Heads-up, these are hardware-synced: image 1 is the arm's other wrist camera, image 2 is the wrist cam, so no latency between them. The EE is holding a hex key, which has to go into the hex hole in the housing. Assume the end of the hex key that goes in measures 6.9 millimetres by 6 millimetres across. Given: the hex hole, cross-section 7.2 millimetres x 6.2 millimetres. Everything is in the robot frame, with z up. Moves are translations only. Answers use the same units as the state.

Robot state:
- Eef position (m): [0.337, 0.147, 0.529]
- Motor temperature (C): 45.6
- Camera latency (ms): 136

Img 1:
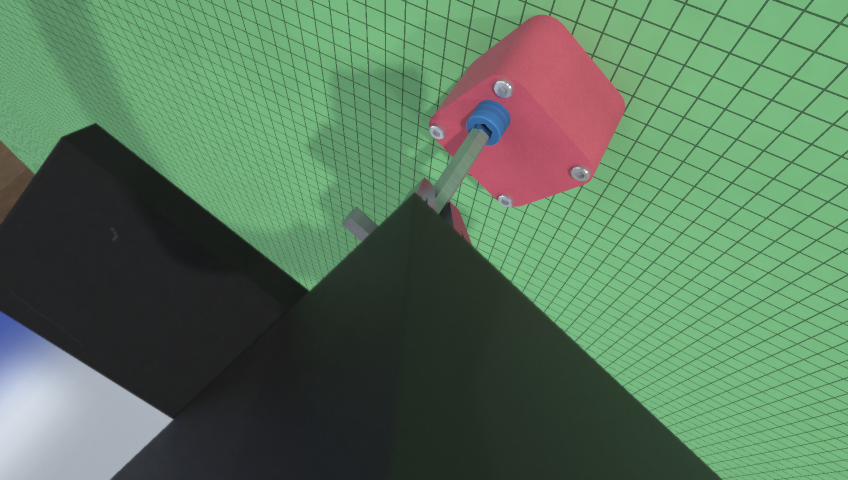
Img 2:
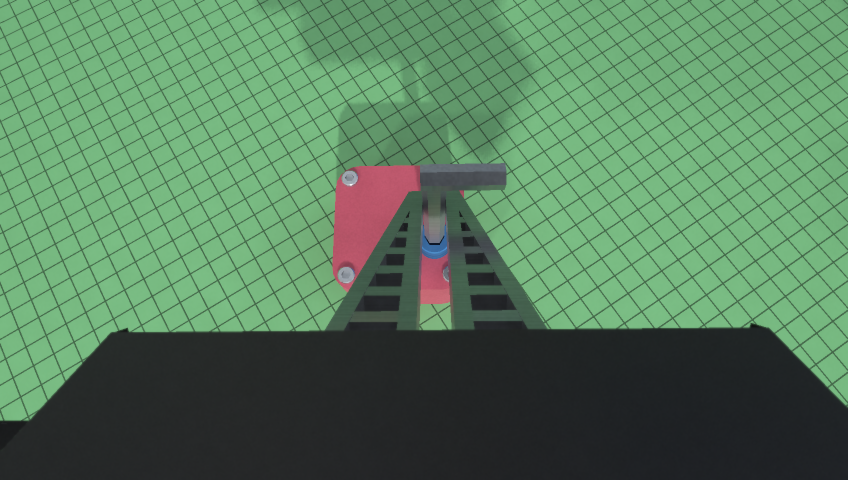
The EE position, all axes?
[0.337, 0.147, 0.529]
